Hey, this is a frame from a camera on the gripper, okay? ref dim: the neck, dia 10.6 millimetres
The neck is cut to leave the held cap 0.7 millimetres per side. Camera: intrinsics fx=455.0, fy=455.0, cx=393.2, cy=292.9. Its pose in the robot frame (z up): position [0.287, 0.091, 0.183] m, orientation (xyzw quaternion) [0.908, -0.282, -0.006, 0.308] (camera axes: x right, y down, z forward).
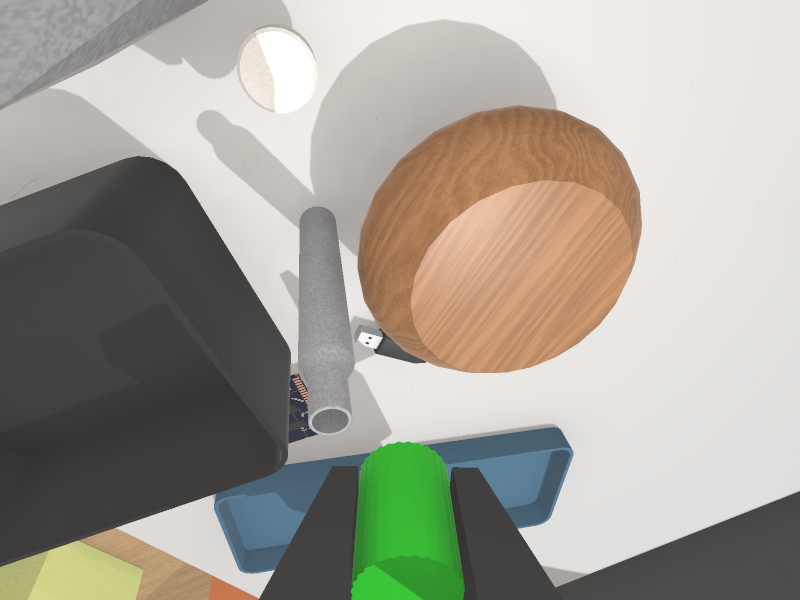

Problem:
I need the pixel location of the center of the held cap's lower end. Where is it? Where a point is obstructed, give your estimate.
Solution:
[403, 475]

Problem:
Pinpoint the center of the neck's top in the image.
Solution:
[330, 421]

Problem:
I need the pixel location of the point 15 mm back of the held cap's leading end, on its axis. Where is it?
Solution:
[406, 550]

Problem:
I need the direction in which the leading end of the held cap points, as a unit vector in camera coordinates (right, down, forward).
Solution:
[-0.01, -0.41, 0.91]

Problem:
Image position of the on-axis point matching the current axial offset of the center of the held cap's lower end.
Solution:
[336, 522]

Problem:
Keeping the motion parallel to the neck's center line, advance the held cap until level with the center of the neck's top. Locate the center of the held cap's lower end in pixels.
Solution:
[383, 378]

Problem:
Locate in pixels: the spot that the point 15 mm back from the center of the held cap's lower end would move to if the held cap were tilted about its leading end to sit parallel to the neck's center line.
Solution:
[420, 559]

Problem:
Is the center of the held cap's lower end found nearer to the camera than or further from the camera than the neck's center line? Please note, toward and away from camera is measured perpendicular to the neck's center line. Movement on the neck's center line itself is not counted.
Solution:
Nearer

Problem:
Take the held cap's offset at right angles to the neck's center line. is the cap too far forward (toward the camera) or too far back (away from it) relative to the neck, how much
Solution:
too far forward, 11.6 mm

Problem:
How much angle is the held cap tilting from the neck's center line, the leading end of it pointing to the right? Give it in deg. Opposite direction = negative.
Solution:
8

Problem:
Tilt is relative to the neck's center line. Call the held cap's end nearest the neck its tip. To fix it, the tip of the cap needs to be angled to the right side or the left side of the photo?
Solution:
It needs to be angled to the left side.

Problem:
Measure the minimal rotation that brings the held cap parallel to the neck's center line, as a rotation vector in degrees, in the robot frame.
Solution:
[14, 2, 0]

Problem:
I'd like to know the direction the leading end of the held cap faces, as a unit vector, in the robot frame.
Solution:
[0.03, -0.23, -0.97]

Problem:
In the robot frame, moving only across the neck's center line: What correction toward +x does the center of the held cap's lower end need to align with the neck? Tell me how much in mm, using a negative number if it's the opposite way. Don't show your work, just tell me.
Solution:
-17.6

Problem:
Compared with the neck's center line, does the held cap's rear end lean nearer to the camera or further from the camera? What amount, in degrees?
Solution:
11° nearer
